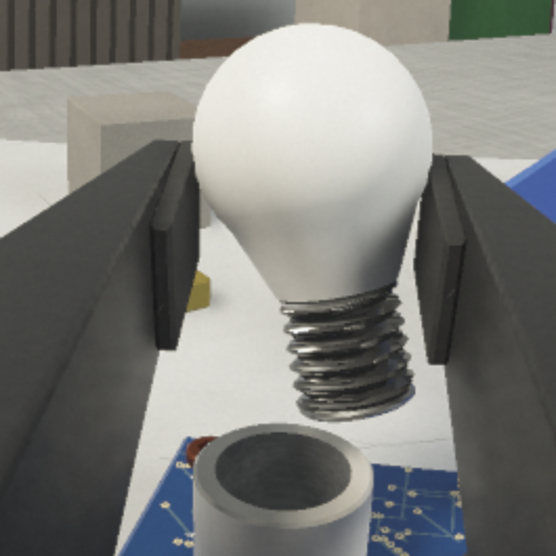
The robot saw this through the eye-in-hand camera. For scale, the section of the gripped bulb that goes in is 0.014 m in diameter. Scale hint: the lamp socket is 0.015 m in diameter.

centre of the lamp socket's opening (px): (283, 469)
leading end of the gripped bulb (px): (357, 402)
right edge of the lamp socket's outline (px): (351, 473)
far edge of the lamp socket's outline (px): (287, 432)
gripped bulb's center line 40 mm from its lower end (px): (298, 58)
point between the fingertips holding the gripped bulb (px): (309, 206)
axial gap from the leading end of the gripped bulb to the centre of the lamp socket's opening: 5 mm
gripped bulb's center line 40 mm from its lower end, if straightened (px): (382, 57)
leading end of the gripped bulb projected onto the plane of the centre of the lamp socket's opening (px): (354, 439)

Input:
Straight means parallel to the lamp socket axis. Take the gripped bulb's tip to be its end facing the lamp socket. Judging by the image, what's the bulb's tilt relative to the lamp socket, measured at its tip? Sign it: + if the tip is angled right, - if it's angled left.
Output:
13°

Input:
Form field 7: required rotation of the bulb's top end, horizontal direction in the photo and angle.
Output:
Right, 13°

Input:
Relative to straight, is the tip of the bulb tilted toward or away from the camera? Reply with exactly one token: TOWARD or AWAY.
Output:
TOWARD

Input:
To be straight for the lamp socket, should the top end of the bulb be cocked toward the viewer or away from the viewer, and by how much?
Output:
Toward the viewer, 14°

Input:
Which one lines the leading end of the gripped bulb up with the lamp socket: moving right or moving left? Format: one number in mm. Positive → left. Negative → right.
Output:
8

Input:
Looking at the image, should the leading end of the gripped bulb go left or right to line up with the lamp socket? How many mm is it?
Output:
left, 8 mm

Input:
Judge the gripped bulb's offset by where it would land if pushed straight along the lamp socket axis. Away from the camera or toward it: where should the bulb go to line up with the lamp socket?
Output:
Toward it

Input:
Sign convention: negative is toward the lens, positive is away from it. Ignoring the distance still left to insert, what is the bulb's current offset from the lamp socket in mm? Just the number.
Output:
7
